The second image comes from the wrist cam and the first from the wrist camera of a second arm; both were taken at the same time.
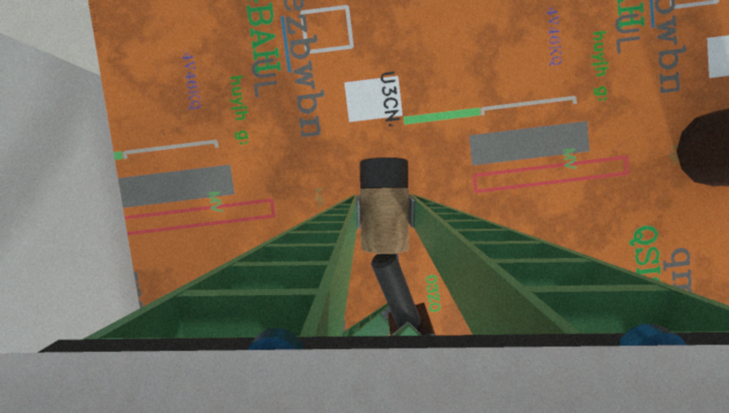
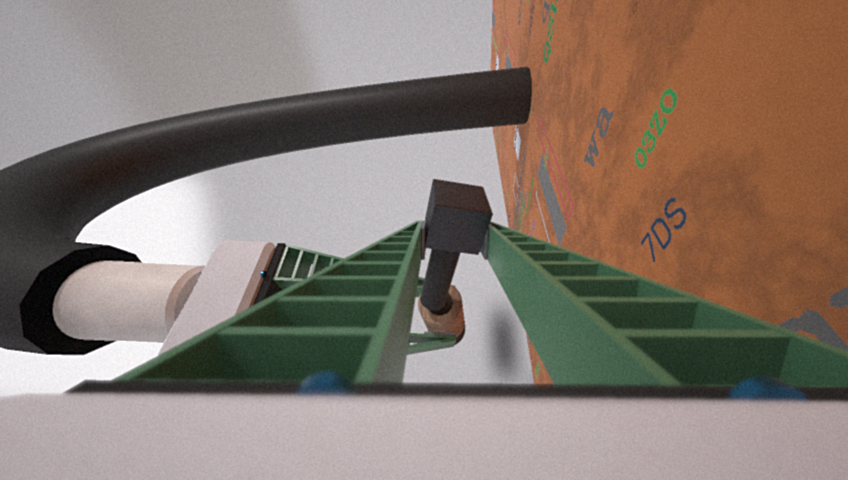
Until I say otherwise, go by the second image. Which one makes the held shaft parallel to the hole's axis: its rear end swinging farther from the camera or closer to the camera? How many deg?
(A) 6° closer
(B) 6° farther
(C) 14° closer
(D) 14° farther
C
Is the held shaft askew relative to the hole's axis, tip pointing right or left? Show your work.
Tip at [432, 302]
50 mm back along its center line: [450, 234]
If it were straight, that would be at [417, 259]
The difference has a component of 40.0 px right
At about 2.11 px/mm, that's 40.0 / 2.11 = 19.0 mm
Its rear end leans asin(19.0 / 50) = 22° that way, so its tip points left
=> left
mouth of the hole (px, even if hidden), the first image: [384, 248]
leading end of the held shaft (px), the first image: [382, 257]
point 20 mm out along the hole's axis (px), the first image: [385, 283]
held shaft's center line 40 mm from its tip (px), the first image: [404, 311]
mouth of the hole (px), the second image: [439, 302]
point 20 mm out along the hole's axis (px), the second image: [435, 288]
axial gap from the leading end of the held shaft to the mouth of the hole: 3.9 mm
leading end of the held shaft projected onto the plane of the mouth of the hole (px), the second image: [432, 304]
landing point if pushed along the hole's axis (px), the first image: [382, 250]
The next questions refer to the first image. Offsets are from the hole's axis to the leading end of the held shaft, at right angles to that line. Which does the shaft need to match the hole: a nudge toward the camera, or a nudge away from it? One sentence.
It needs a nudge away from the camera.
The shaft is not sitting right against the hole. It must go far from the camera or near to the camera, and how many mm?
Far from the camera, by 4.2 mm.
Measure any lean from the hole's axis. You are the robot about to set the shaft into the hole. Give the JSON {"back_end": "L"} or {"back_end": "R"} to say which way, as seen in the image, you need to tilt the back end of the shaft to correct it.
{"back_end": "L"}
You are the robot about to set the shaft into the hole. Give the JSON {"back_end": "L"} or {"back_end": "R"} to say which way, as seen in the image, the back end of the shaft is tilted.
{"back_end": "R"}
